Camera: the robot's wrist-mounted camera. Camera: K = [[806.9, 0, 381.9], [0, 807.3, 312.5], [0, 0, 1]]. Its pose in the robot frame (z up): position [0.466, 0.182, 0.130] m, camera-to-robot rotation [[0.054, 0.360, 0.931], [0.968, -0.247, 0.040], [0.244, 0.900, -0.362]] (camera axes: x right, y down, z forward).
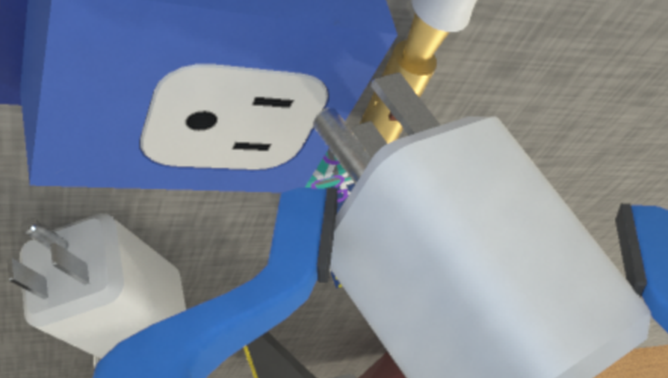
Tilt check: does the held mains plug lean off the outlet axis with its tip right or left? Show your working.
Tip at (348, 108)
50 mm back along its center line: (520, 340)
If it were straight, that would be at (423, 374)
The difference has a component of 108.8 px right
At about 6.34 px/mm, that's 108.8 / 6.34 = 17.2 mm
Its tail end leans asin(17.2 / 50) = 20° that way, so its tip points left
Final answer: Left

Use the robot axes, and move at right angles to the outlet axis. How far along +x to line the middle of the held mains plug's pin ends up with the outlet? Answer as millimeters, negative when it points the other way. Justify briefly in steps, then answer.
Move right ≈ -20.0 mm, along [0.01, 1.00, 0.00]
Move to the far side ≈ 1.2 mm, along [1.00, -0.01, 0.00]
x: -20.0 × 0.01 + 1.2 × 1.0 = 1.0 mm
Final answer: 1.0

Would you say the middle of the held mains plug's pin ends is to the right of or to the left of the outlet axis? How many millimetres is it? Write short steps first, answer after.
Tip at (348, 108), outlet at (234, 123)
Gap along the axis ≈ 3.4 mm
Pushed straight in, it lands at (344, 93)
Its miss has a component of 113.6 px right
Scale that way ≈ 5.69 px/mm
Offset = 113.6 / 5.69 = 20.0 mm
Final answer: Right, 20.0 mm

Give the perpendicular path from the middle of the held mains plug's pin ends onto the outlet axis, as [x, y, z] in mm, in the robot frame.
[1.0, -20.0, 0.0]

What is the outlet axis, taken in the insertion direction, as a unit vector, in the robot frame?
[0.00, 0.00, -1.00]

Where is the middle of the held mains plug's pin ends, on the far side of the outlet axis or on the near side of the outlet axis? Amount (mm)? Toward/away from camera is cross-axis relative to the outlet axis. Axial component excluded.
Near side, 1.2 mm

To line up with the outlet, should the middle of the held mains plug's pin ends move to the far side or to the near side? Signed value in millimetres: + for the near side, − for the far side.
-1.2

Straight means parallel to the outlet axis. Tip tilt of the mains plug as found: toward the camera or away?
As found, the tip is tilted 8° toward the camera.

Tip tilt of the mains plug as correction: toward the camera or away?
As correction, the tip should be tilted 8° away from the camera.

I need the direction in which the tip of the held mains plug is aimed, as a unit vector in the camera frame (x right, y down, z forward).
[-0.57, -0.80, 0.20]

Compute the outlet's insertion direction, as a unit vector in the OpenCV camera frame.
[-0.24, -0.90, 0.36]

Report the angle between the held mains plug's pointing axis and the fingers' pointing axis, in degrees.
44 degrees

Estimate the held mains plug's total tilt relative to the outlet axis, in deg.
21 degrees
